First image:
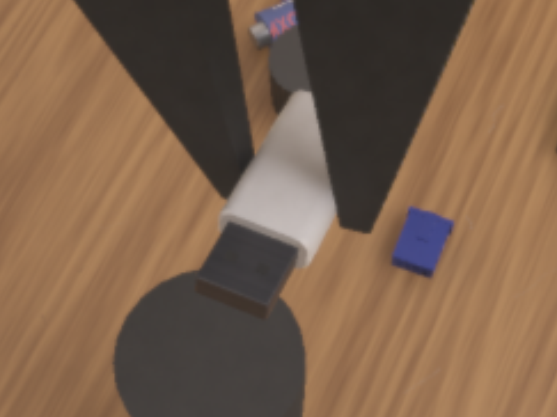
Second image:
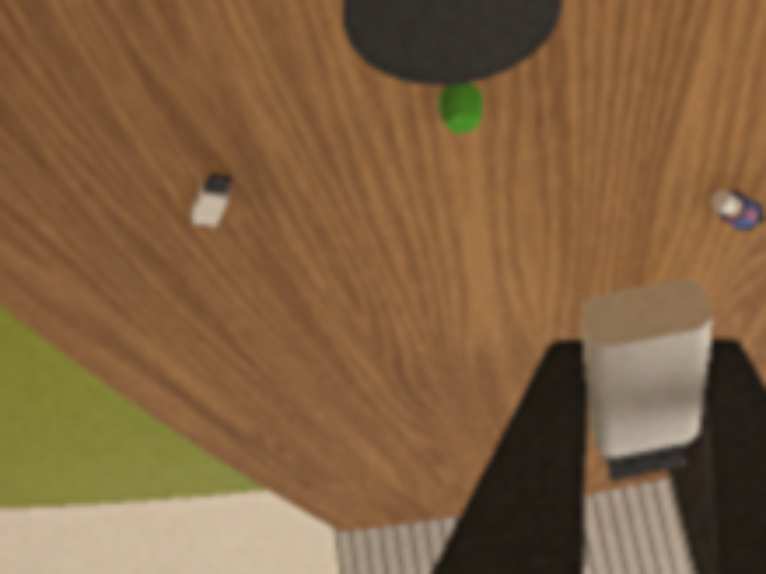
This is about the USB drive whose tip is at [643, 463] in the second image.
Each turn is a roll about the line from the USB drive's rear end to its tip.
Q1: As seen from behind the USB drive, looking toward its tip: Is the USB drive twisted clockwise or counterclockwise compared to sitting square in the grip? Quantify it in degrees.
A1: 12° counterclockwise

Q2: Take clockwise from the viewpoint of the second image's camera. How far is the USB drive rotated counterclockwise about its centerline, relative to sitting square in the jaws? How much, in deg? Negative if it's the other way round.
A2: 12

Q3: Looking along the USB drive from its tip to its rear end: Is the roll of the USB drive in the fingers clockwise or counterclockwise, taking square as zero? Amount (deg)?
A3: 12° clockwise

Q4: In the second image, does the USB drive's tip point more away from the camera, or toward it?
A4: Away

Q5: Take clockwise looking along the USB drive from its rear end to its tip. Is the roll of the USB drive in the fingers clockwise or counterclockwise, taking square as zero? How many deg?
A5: 12° counterclockwise
